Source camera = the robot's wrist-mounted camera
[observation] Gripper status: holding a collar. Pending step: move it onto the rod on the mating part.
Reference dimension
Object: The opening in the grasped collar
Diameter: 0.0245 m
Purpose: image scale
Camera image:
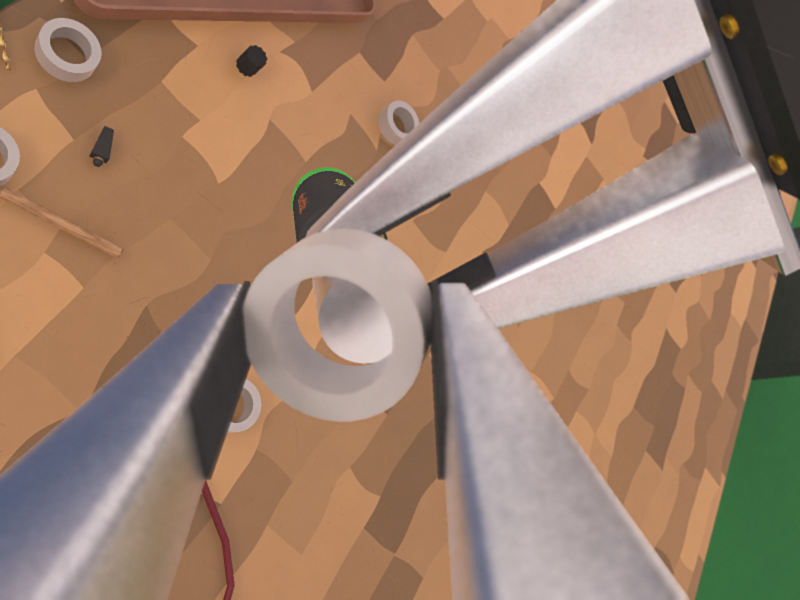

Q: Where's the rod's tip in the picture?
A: (368, 318)

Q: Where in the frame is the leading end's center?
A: (349, 312)

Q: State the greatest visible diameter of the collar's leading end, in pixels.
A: 172

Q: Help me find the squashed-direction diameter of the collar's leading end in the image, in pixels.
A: 155

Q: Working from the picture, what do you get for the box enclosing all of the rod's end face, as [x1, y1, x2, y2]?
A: [318, 270, 416, 363]

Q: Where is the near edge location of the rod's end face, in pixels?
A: (353, 273)

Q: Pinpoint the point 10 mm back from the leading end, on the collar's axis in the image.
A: (335, 330)

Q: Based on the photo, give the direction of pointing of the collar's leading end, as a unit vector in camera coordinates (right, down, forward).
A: [0.20, -0.31, 0.93]

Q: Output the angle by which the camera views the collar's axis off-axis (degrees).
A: 26

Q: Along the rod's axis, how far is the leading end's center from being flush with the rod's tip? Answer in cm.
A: 1.61 cm

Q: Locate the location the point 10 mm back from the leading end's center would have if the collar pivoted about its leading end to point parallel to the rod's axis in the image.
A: (354, 330)

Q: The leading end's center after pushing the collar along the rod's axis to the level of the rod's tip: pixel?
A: (342, 289)

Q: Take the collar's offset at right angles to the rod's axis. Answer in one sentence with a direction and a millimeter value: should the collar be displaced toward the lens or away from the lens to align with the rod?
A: It should be displaced 8.8 mm away from the lens.

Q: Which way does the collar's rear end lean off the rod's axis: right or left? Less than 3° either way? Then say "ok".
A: Left

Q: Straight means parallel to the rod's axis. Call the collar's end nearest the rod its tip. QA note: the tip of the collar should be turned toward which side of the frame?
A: Left
